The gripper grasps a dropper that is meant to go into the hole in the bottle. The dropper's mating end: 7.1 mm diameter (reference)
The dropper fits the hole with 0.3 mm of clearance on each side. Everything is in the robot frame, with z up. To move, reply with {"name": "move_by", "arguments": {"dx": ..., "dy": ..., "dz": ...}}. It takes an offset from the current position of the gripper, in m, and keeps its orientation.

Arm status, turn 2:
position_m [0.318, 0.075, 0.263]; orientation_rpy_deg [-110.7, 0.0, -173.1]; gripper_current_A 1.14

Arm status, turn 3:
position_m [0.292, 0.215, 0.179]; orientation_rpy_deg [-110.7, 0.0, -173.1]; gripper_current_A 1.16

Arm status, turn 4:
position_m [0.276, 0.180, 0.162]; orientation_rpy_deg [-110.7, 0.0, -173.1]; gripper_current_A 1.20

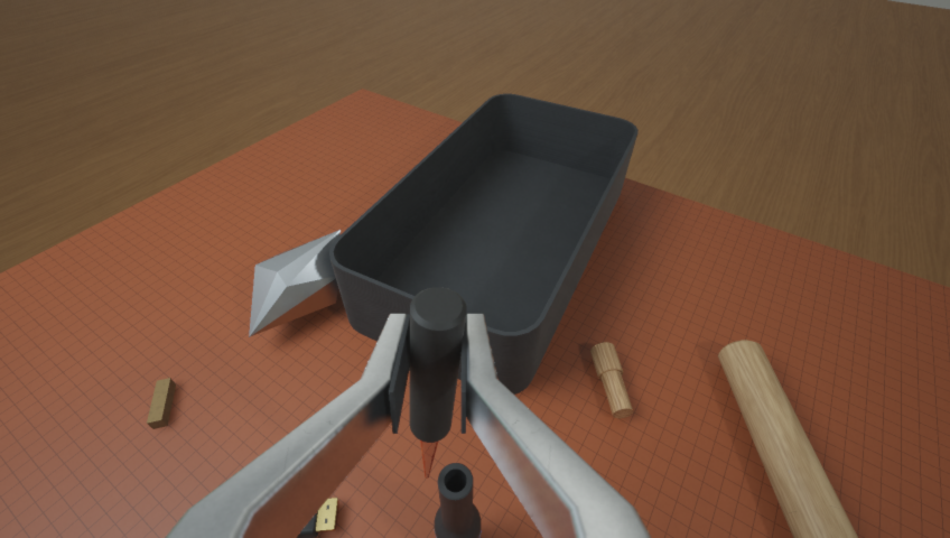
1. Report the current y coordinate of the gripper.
0.180

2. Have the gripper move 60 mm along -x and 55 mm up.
{"name": "move_by", "arguments": {"dx": -0.060, "dy": 0.000, "dz": 0.055}}
